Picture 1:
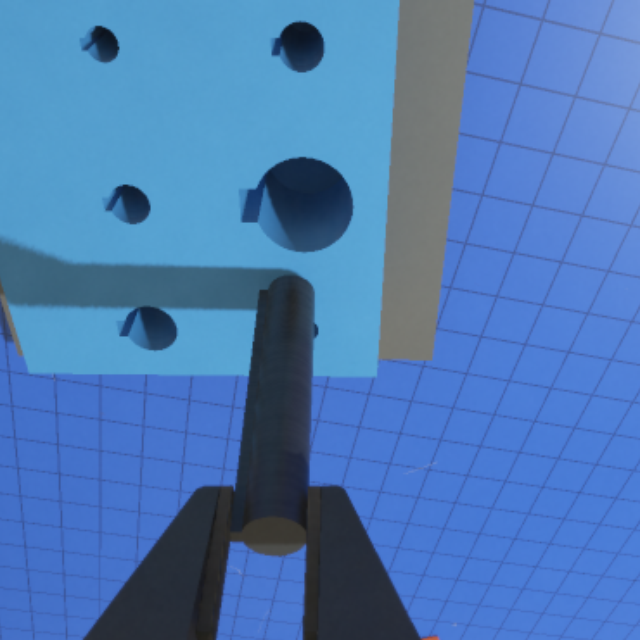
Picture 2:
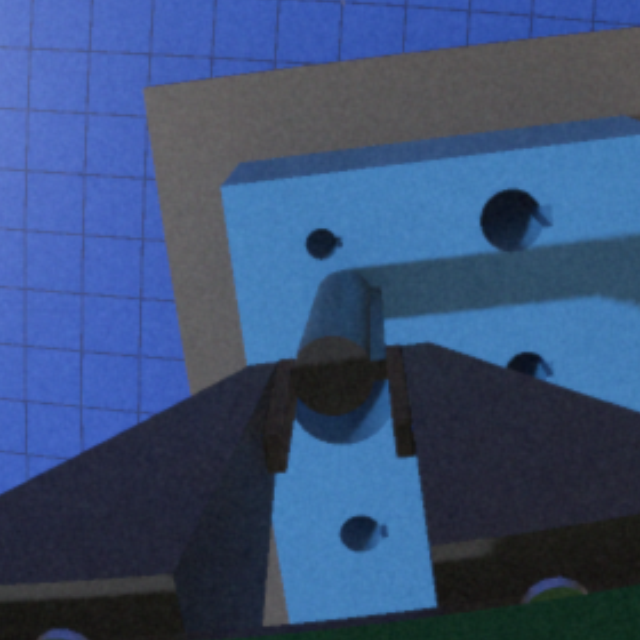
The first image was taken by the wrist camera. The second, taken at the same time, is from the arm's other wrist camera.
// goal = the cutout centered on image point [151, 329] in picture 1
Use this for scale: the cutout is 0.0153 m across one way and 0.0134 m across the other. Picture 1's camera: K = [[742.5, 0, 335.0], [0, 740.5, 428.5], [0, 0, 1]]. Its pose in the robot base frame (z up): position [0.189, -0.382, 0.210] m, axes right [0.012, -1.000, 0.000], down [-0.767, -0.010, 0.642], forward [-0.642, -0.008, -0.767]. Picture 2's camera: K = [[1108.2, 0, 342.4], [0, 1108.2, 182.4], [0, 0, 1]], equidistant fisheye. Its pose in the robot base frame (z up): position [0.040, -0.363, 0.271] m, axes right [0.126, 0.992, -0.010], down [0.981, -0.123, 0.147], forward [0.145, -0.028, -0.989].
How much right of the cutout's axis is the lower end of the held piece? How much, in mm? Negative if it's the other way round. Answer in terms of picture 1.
+32
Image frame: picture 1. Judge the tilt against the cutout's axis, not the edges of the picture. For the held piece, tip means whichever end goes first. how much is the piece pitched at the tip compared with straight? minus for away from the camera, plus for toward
+5°
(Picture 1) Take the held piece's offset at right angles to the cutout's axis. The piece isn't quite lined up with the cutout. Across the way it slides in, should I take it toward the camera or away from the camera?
away
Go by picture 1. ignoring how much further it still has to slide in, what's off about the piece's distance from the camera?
it's too close
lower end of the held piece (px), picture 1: (291, 294)
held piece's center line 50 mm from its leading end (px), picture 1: (281, 442)
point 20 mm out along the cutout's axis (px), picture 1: (135, 374)
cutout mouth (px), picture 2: (512, 220)
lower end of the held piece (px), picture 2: (344, 298)
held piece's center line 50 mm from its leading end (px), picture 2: (337, 344)
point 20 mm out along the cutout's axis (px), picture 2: (526, 239)
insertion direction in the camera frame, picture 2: [0.01, -0.15, 0.99]
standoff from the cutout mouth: 2 mm
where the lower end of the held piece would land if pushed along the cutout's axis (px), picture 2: (344, 295)
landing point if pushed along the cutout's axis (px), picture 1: (291, 291)
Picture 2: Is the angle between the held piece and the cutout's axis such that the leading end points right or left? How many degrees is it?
right, 1°
